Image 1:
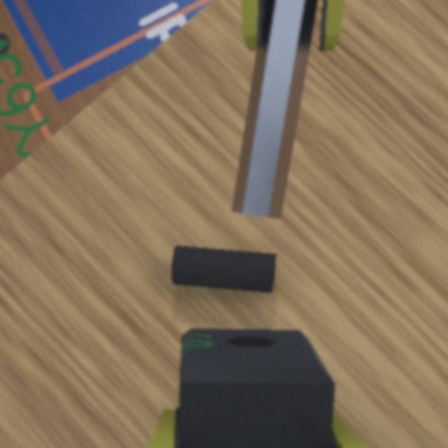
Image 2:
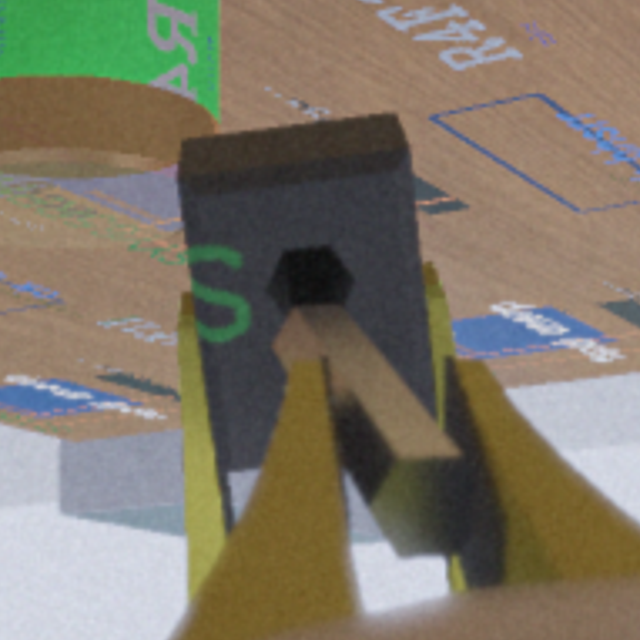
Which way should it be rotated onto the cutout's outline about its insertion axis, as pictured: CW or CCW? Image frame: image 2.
CCW
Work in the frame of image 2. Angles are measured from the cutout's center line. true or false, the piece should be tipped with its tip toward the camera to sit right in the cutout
true
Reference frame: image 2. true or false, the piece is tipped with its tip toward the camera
false
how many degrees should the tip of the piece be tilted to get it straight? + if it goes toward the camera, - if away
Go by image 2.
+3°
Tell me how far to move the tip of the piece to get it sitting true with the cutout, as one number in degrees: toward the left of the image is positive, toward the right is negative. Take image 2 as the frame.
-7°
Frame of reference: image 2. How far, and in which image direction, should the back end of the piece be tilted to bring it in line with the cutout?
7° to the left
